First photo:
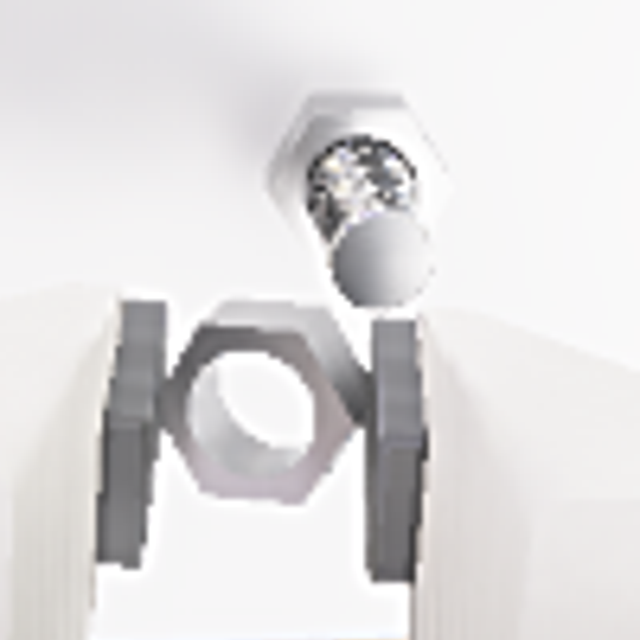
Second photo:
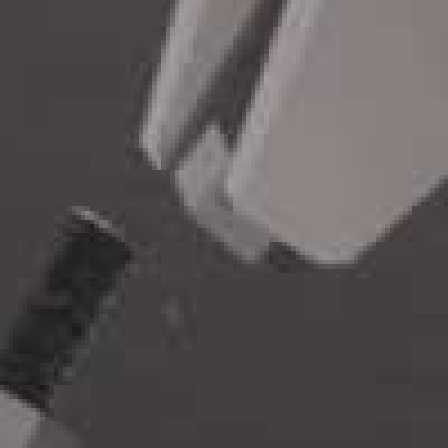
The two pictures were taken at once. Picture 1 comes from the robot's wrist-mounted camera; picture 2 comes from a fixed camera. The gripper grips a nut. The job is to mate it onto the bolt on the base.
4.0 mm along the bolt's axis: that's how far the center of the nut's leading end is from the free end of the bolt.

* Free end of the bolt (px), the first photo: (381, 261)
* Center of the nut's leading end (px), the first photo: (281, 385)
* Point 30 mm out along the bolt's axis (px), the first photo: (440, 473)
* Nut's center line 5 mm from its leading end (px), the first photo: (251, 414)
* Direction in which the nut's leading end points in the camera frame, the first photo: [0.31, -0.11, 0.94]
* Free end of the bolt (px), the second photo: (110, 227)
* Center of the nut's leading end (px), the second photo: (234, 229)
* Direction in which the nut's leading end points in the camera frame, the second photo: [-0.59, 0.80, 0.15]
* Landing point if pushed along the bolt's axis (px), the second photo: (205, 280)
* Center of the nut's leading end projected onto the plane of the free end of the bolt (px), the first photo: (277, 359)
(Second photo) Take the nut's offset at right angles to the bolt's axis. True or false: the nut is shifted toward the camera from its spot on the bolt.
True
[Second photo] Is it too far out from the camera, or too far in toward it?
Too far in toward the camera, 2.8 mm.
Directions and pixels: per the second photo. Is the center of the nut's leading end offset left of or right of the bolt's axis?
Right
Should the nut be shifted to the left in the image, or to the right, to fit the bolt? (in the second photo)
It should be shifted to the left.
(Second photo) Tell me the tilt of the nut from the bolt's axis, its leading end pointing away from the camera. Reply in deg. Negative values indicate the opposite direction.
20
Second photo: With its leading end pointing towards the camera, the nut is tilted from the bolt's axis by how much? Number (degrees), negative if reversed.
-20
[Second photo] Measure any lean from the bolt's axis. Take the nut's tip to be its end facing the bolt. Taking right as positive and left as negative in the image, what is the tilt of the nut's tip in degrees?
-7°
